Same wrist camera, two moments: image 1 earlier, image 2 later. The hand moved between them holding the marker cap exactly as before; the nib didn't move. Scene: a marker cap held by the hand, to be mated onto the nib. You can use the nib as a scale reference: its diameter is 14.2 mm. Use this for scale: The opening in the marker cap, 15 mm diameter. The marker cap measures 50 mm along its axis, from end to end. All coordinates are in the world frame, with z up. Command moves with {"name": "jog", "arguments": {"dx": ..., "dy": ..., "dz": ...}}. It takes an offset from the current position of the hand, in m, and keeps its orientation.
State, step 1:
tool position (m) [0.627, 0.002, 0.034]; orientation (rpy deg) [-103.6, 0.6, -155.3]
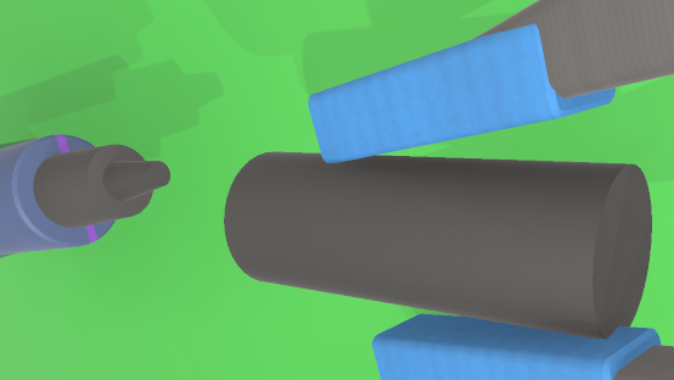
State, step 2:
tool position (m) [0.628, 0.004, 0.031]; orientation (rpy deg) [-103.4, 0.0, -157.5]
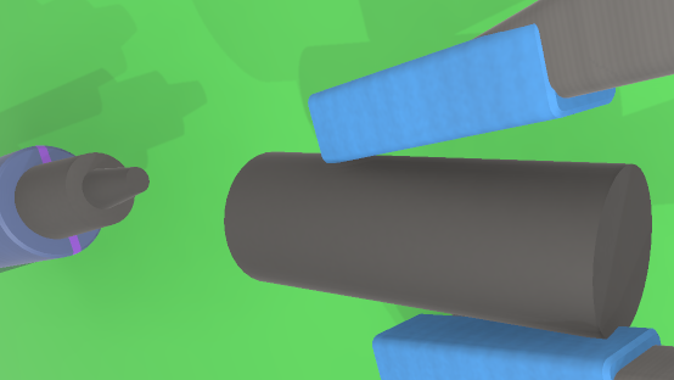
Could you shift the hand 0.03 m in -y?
{"name": "jog", "arguments": {"dx": 0.000, "dy": -0.030, "dz": 0.000}}

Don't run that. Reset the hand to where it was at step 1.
{"name": "jog", "arguments": {"dx": -0.001, "dy": -0.002, "dz": 0.003}}
